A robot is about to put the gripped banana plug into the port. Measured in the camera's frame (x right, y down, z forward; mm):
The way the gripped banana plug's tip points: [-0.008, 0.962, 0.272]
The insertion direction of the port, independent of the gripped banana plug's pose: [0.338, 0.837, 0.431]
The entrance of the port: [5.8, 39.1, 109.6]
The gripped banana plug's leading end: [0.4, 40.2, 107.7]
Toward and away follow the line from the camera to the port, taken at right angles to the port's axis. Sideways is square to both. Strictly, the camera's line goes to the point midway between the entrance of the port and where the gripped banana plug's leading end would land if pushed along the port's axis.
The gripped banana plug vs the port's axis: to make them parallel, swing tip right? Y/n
Yes

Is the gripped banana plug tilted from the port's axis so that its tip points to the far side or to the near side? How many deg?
5° to the near side

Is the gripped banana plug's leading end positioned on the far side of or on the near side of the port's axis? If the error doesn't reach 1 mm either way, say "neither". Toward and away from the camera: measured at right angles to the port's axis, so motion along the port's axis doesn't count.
neither

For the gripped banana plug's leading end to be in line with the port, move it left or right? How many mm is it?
5.6 mm right
